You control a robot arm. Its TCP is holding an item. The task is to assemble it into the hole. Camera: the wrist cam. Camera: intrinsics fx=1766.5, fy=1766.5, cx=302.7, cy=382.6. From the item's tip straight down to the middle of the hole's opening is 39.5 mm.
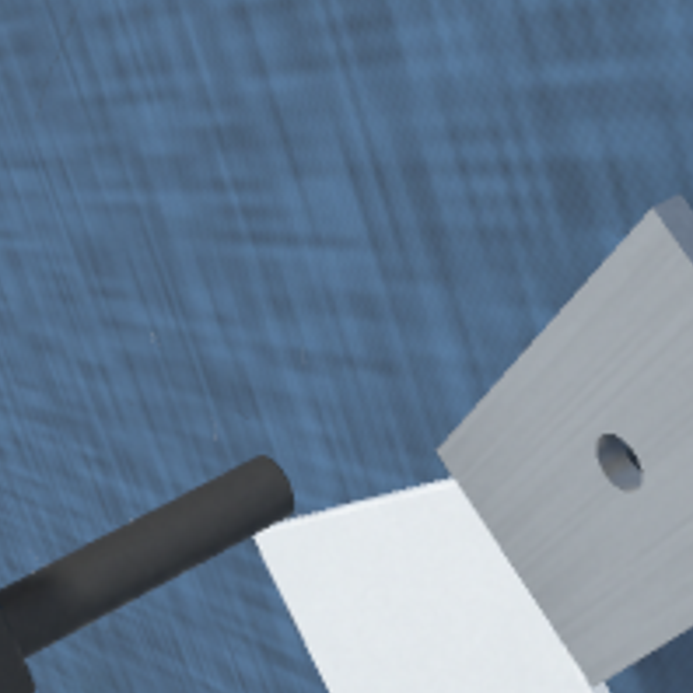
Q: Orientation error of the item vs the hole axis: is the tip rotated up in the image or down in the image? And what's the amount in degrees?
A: 0°
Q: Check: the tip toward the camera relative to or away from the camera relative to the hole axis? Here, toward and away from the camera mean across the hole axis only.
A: toward
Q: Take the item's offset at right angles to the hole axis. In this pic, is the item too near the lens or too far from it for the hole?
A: Too near
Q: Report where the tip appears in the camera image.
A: (277, 483)
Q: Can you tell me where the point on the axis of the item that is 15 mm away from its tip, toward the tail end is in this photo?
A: (139, 556)
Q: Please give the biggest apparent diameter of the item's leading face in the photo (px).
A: 68 px
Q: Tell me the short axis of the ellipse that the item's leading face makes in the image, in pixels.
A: 27 px
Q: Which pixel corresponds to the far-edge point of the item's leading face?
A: (266, 491)
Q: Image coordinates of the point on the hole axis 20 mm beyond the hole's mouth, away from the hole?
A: (474, 547)
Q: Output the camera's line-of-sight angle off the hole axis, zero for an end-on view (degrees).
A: 57°
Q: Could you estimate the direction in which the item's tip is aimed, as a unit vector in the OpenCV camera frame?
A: [0.81, -0.41, 0.43]
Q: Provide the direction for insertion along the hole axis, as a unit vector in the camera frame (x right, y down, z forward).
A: [0.81, -0.41, 0.43]
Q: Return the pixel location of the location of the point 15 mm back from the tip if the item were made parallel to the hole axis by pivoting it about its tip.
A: (139, 556)
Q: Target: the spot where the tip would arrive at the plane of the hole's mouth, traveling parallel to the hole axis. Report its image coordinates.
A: (592, 317)
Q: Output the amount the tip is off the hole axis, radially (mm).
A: 17.1 mm
